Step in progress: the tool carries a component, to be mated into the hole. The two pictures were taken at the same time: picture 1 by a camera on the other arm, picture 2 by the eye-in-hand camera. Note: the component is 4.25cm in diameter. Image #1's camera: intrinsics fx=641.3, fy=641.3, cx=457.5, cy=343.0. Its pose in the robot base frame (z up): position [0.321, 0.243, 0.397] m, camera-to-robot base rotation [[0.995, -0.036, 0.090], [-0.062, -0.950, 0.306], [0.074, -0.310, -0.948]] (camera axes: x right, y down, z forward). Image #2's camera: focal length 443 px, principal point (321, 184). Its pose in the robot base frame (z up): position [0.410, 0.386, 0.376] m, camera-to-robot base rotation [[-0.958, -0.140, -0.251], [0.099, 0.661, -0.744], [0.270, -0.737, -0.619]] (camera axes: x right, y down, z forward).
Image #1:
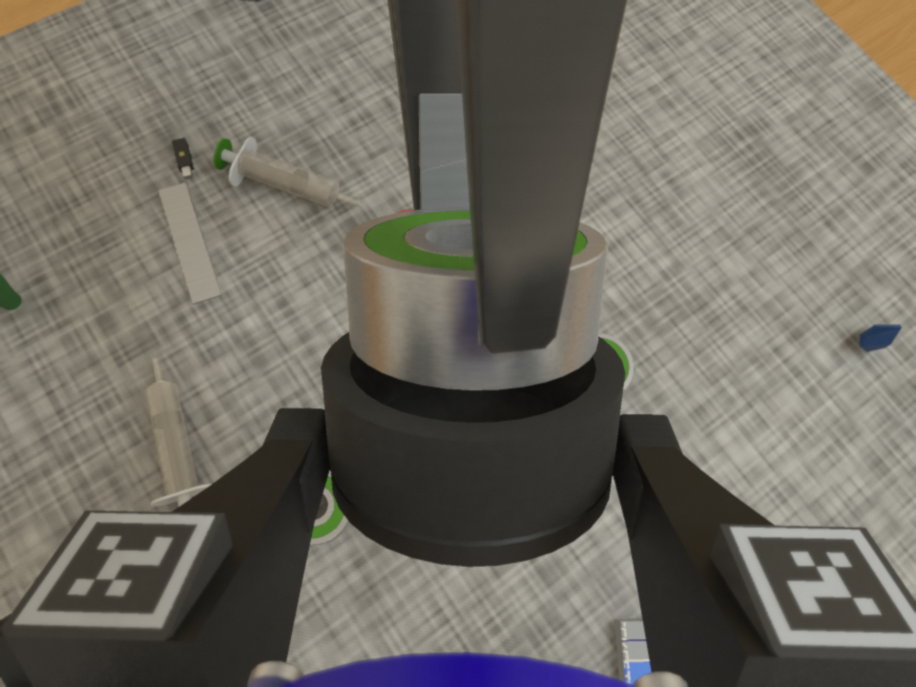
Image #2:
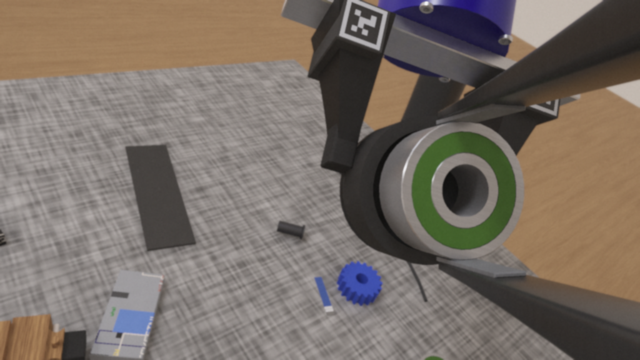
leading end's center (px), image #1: (473, 331)
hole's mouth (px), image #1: (472, 358)
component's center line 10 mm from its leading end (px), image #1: (474, 276)
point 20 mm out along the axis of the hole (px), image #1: (474, 248)
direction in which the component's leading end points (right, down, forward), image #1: [-0.01, 0.91, 0.42]
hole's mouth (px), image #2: (430, 190)
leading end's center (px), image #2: (437, 190)
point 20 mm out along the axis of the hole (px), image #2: (462, 190)
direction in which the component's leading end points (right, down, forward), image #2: [-0.25, 0.01, 0.97]
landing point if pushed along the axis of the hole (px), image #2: (429, 190)
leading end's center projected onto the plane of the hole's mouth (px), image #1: (472, 358)

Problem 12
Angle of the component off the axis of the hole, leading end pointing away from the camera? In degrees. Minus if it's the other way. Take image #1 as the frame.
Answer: 0.0
